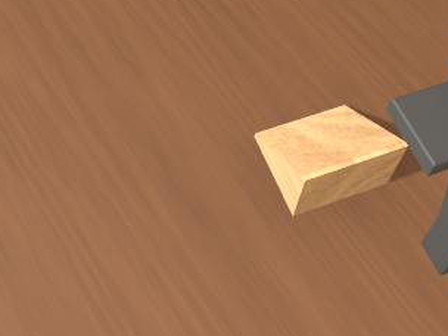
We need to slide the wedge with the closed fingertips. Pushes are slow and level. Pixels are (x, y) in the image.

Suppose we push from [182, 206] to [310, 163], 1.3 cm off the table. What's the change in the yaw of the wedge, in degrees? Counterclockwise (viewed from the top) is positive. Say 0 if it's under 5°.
0
